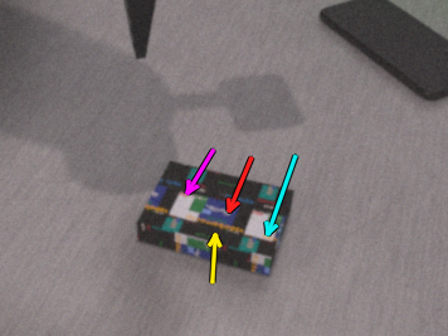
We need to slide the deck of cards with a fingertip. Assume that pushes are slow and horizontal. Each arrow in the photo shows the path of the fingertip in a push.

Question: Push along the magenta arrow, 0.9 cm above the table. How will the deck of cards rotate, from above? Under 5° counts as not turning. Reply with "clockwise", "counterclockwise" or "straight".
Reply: counterclockwise

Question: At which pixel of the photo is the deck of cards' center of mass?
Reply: [216, 215]

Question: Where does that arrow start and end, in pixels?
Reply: From [212, 150] to [187, 192]
